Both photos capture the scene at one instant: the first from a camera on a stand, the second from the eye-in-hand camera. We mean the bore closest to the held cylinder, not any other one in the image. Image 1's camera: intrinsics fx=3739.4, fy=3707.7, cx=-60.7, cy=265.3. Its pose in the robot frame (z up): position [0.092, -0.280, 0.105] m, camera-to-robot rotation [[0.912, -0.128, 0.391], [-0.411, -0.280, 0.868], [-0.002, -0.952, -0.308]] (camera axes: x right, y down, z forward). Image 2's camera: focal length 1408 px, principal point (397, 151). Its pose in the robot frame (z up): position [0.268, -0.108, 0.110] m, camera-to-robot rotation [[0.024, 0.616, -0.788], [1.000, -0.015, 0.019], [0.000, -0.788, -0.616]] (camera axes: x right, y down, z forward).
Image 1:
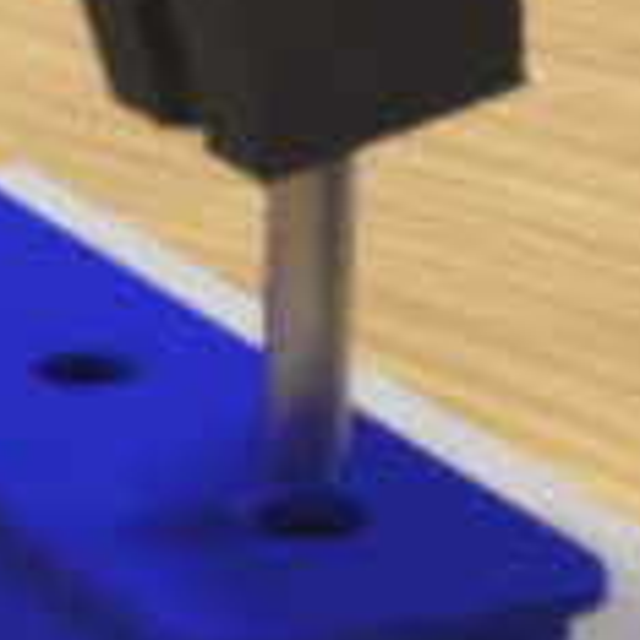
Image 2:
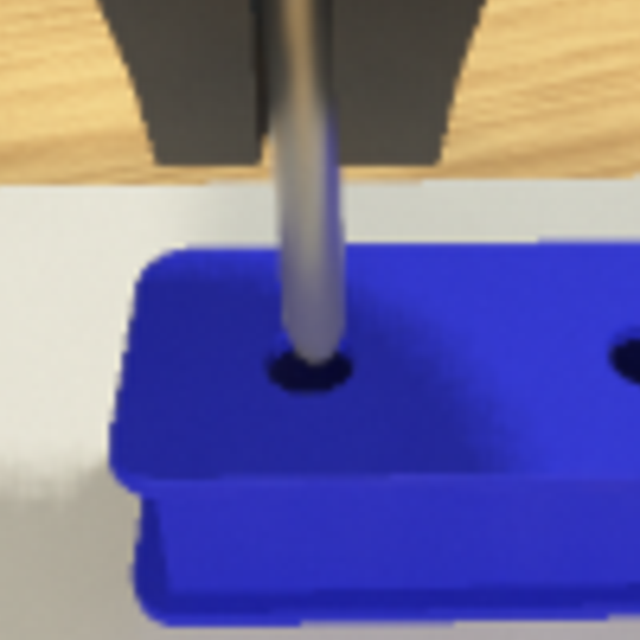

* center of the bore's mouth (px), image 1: (302, 514)
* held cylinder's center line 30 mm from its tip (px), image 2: (299, 22)
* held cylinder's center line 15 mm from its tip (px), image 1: (311, 222)
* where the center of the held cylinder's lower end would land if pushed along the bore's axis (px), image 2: (317, 361)
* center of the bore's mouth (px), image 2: (310, 359)
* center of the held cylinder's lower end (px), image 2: (316, 345)
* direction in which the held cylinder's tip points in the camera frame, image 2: [0.00, 0.79, 0.62]
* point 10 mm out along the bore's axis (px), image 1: (308, 344)
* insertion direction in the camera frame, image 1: [0.00, 0.95, 0.31]
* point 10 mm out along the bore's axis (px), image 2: (305, 266)
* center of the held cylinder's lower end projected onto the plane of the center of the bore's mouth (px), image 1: (302, 510)
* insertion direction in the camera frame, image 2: [0.00, 0.79, 0.62]
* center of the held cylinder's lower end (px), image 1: (303, 479)
